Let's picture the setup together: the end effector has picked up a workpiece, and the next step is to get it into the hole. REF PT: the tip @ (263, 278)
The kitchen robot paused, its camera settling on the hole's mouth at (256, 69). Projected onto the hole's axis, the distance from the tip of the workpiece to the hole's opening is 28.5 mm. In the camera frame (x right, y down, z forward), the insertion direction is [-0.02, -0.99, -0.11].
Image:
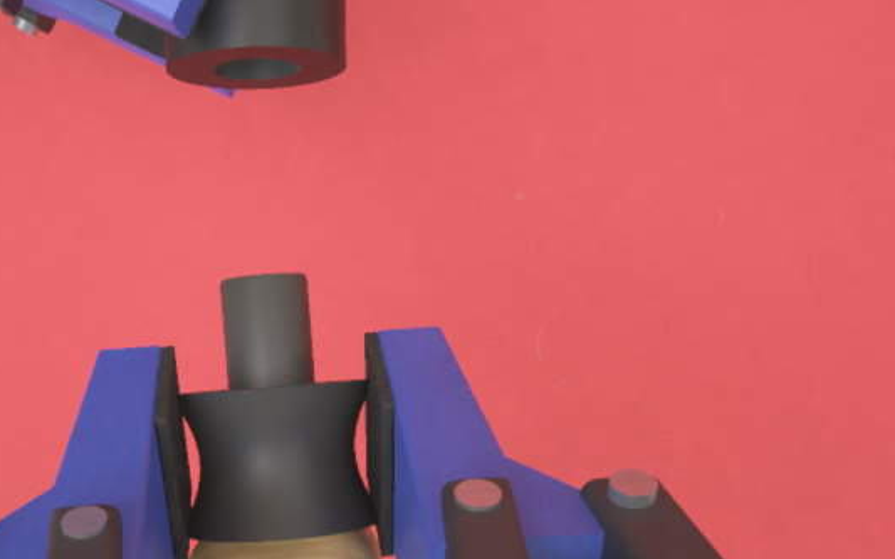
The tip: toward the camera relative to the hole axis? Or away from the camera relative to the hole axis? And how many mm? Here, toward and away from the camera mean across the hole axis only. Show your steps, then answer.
Tip at (263, 278), hole at (256, 69)
Gap along the axis ≈ 28.5 mm
Pushed straight in, it lands at (258, 54)
Its miss has a component of 14.7 px toward the camera
Scale that way ≈ 1.84 px/mm
Offset = 14.7 / 1.84 = 8.0 mm
Answer: 8.0 mm toward

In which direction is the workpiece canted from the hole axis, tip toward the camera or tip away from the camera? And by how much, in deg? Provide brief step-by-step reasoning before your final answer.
If it were straight, the workpiece would be seen about 88° from end-on
It's seen about 85° from end-on
Its rear end leans 88 - 85 = 3° toward the camera, so its tip points away from the camera
Answer: 3 degrees away

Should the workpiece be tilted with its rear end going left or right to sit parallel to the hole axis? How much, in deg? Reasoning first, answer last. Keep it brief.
Tip at (263, 278)
30 mm back along its center line: (280, 502)
If it were straight, that would be at (268, 501)
The difference has a component of 12.3 px right
At about 7.42 px/mm, that's 12.3 / 7.42 = 1.7 mm
Its rear end leans asin(1.7 / 30) = 3° that way, so its tip points left
Answer: 3 degrees left

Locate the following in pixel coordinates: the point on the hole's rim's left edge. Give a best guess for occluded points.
(212, 70)

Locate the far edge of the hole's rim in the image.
(256, 79)

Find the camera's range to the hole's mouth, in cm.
15.2 cm

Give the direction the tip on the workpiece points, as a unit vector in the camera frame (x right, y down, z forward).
[-0.08, -1.00, -0.06]

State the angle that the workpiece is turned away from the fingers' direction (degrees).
59

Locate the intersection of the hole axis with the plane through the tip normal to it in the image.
(261, 280)
